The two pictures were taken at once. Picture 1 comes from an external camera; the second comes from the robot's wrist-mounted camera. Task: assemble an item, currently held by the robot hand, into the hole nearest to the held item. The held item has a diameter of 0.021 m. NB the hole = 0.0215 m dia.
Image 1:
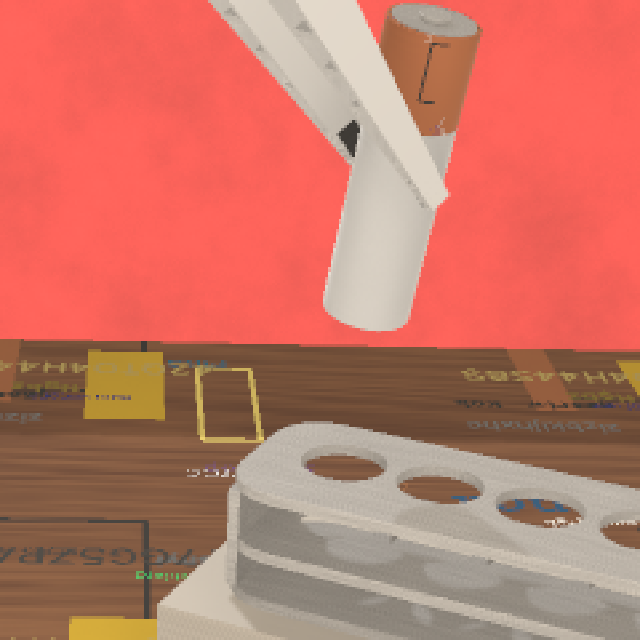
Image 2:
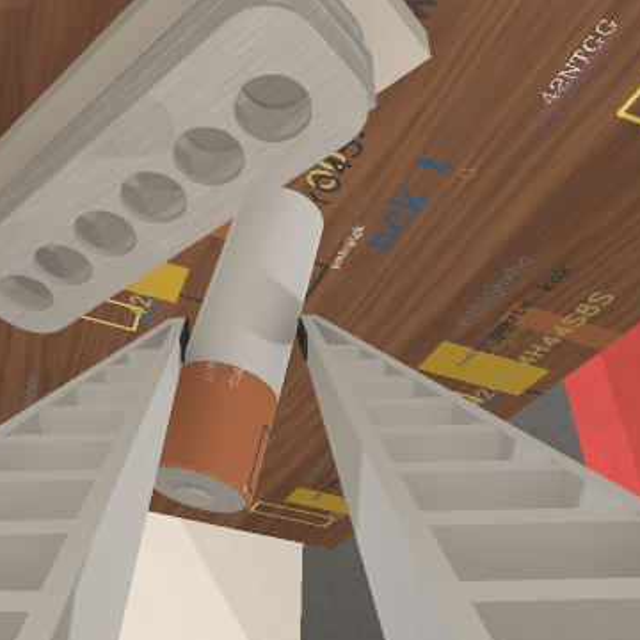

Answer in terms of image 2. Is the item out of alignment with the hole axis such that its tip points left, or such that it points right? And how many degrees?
Right, 10 deg
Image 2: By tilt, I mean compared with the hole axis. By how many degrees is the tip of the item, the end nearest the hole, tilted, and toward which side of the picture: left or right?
10° to the right
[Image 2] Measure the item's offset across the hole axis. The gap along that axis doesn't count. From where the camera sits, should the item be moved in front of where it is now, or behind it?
in front
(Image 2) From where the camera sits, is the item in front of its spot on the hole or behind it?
behind
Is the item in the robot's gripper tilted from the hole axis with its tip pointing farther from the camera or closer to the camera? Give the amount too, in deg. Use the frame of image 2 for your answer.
Closer, 4 deg
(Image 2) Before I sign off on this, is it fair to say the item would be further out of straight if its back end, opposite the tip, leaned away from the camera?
Yes
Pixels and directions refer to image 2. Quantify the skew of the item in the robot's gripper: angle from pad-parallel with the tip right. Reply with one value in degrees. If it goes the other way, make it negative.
16
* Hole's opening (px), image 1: (344, 462)
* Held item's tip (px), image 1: (365, 310)
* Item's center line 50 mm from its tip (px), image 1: (413, 109)
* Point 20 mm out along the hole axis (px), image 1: (350, 386)
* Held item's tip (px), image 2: (280, 217)
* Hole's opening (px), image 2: (272, 109)
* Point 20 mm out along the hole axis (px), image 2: (268, 156)
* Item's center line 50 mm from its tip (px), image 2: (224, 396)
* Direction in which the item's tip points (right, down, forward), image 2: [0.26, -0.79, 0.56]
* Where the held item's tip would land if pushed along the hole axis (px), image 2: (286, 124)
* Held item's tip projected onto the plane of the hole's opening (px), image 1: (353, 453)
